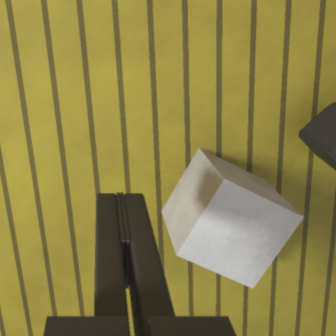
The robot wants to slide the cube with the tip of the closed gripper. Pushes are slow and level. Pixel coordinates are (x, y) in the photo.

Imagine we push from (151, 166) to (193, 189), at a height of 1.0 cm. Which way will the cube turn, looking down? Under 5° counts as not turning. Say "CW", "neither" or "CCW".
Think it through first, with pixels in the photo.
In the photo, it goes mostly right.
The center of mass is at (224, 213). Projected to the push's height, it's at (216, 201).
The push's line passes through the center of mass.
Pushing right, through the center of mass, slides it with almost no turn.
Answer: neither
